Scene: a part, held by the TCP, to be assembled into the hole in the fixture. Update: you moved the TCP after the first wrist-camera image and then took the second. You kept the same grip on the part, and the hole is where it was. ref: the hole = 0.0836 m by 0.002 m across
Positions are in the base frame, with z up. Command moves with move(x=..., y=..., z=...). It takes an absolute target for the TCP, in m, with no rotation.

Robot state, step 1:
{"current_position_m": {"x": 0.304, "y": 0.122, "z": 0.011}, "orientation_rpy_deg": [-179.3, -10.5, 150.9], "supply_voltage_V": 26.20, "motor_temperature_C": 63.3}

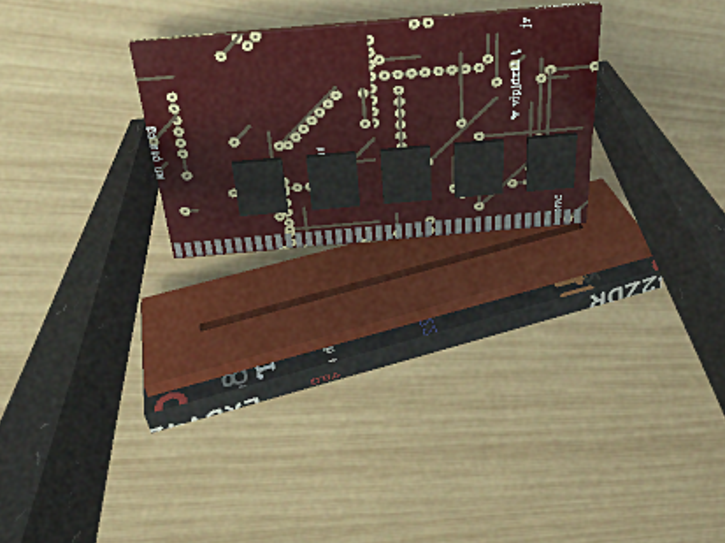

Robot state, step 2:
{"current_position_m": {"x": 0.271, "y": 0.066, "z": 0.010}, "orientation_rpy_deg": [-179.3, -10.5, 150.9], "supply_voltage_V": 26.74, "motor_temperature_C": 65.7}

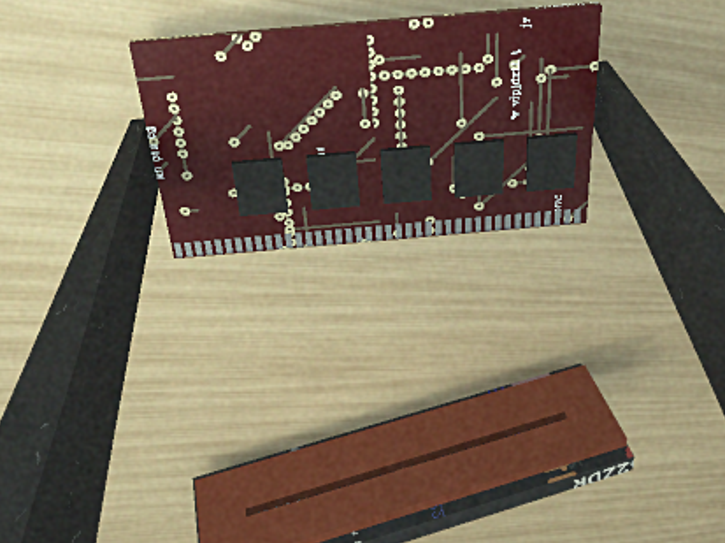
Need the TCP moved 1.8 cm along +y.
move(x=0.271, y=0.084, z=0.010)
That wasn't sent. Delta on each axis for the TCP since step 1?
{"x": -0.033, "y": -0.056, "z": -0.001}
